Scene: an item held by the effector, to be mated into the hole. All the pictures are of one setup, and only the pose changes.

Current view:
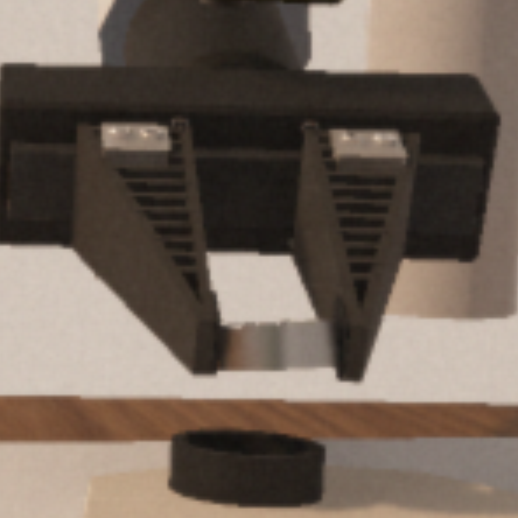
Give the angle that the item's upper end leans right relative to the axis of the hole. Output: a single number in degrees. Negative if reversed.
-6

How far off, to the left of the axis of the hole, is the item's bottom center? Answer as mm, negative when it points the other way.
-6.0
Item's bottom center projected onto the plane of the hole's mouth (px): [273, 446]

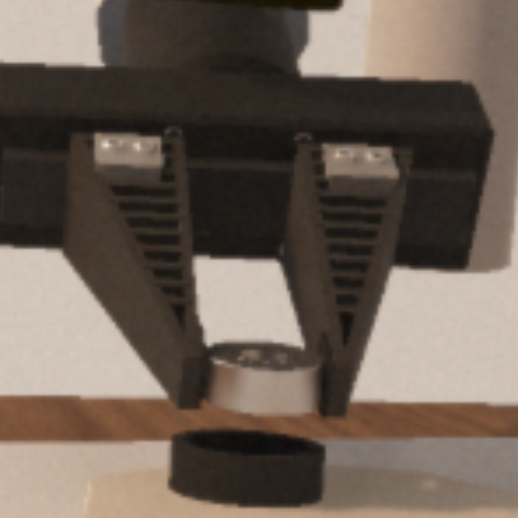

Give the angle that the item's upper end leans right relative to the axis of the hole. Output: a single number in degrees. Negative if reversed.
1

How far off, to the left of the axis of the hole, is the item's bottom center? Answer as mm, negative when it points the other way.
-2.4
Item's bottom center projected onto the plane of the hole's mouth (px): [257, 443]

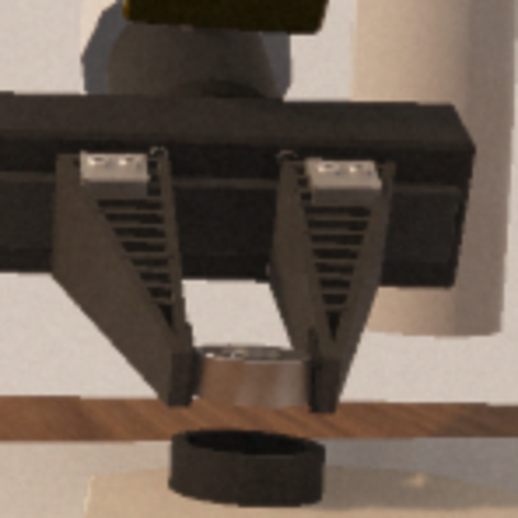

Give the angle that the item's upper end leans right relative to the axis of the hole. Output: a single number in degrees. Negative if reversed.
0

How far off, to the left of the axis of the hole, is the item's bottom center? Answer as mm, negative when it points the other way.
0.0
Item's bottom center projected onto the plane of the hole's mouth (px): [247, 443]

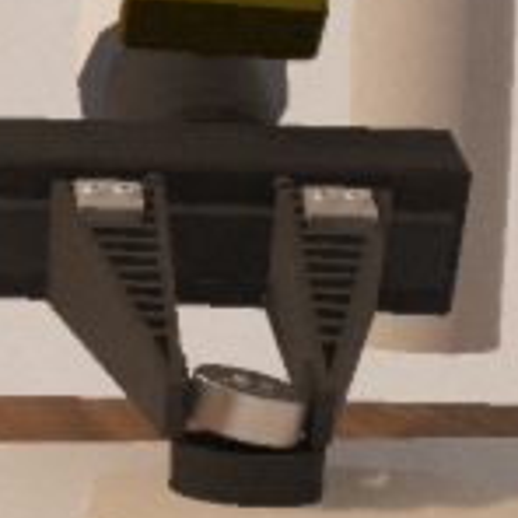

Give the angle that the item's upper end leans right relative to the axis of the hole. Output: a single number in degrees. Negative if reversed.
11

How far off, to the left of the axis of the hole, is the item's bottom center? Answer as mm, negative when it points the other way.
1.7
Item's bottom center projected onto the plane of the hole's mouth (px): [239, 443]

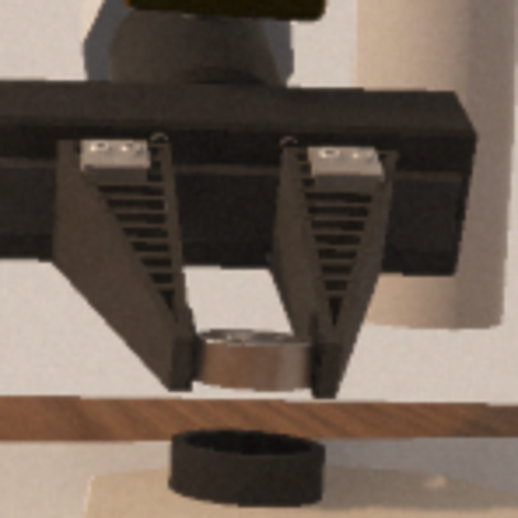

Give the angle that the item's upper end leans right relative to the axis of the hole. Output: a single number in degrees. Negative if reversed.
0

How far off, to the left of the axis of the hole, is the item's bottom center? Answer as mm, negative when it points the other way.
-0.1
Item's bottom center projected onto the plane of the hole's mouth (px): [247, 443]
